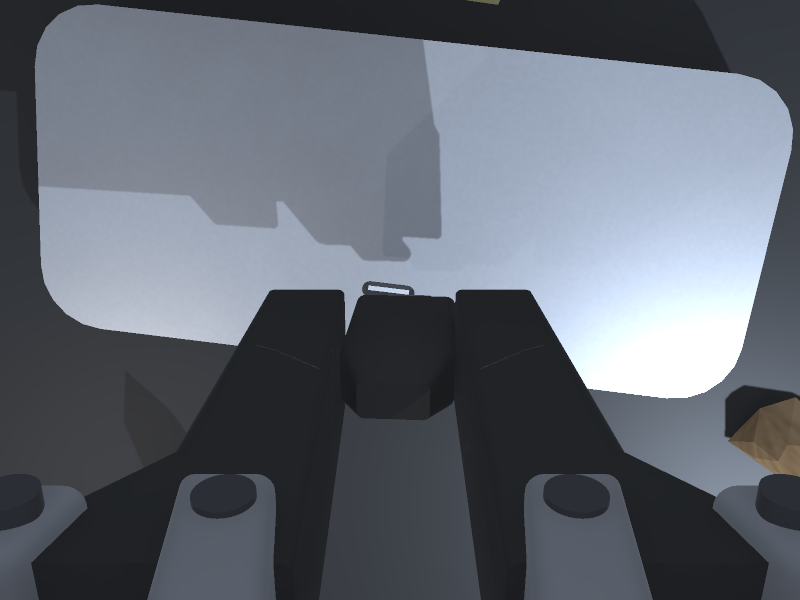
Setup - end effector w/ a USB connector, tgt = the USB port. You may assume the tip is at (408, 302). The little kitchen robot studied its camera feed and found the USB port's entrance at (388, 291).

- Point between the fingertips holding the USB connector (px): (399, 344)
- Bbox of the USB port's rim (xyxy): [362, 281, 414, 301]
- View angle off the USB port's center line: 17°
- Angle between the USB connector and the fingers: 4°
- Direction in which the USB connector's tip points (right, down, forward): [0.07, -0.35, 0.93]
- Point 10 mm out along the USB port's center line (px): (382, 310)
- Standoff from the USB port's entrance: 7 mm
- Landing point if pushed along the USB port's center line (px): (411, 289)
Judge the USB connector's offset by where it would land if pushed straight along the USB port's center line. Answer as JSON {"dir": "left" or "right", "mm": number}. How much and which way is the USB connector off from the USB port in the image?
{"dir": "right", "mm": 3}
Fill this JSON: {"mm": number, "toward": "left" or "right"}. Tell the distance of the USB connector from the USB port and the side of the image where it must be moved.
{"mm": 3, "toward": "left"}
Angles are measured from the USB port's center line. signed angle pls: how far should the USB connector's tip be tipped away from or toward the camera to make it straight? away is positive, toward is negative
+4°
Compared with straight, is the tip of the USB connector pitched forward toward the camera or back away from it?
The tip is pitched forward toward the camera.
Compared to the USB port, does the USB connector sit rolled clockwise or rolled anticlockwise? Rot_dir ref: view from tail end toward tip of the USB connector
Anticlockwise
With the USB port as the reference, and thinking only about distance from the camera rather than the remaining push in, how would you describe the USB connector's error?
Closer to the camera than the target
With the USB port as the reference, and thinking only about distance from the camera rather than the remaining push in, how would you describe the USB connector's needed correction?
Further from the camera
